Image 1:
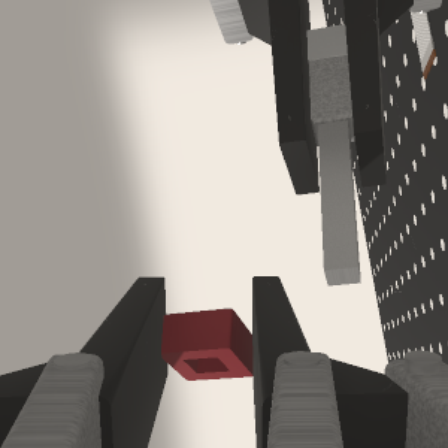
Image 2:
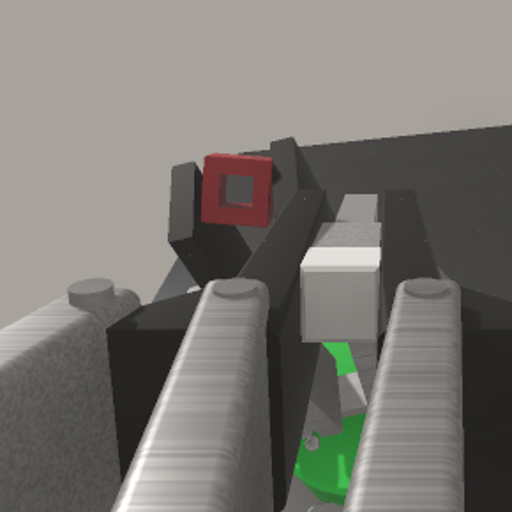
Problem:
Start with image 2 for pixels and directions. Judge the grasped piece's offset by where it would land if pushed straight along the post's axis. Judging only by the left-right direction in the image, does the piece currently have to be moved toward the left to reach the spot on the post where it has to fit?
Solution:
No

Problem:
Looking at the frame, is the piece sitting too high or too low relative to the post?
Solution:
Too high
